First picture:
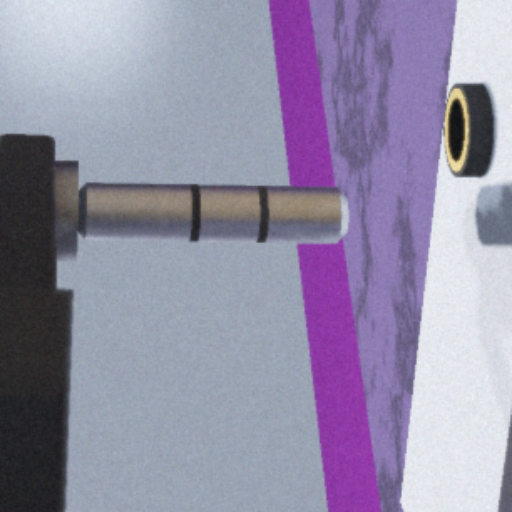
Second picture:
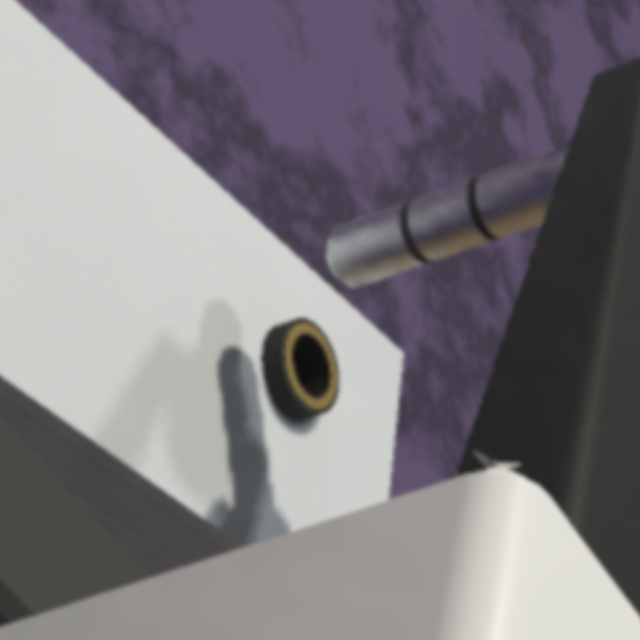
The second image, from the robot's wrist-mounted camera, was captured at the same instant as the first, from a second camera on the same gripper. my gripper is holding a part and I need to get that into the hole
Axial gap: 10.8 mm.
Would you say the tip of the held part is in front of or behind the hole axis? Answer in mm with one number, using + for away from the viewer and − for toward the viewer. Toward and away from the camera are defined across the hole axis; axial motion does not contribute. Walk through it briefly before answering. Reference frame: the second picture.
The second picture: tip at [339, 259], hole at [311, 365]
The first picture: tip at [344, 215], hole at [456, 129]
Let g be the gap along the axis, d the offset away from the second picture's camera, and s the offset downward in the second picture
s ≈ -9.3 mm
In the second picture it looks 5.3 mm out along the axis: 0.85 g + 0.53 d + 0.02 s = 5.3
In the first picture it looks 9.8 mm across the axis (down is positive): -0.94 d - 0.34 s = 9.8
Solving: g = 10.9 mm, d = -7.1 mm
So: -7.1
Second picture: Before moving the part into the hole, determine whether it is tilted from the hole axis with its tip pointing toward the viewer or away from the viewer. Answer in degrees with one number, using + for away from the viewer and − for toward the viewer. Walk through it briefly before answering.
Tip at [339, 259]
20 mm back along its center line: [515, 198]
If it were straight, that would be at [515, 198]
The difference has a component of 0.0 px toward the viewer
At about 4.37 px/mm, that's 0.0 / 4.37 = 0.0 mm
Its back end leans asin(0.0 / 20) = 0° that way
So: 0
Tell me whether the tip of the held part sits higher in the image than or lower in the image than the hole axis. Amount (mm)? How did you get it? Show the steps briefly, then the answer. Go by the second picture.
Tip at [339, 259], hole at [311, 365]
Gap along the axis ≈ 10.8 mm
Pushed straight in, it lands at [248, 290]
Its miss has a component of 91.4 px toward the top of the picture
Scale that way ≈ 9.86 px/mm
Offset = 91.4 / 9.86 = 9.3 mm
So: higher, 9.3 mm
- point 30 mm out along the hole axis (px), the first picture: [180, 124]
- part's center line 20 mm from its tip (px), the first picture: [166, 212]
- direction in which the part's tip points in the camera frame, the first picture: [1.00, 0.02, 0.03]
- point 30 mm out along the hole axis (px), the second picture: [565, 282]
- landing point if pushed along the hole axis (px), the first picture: [440, 217]
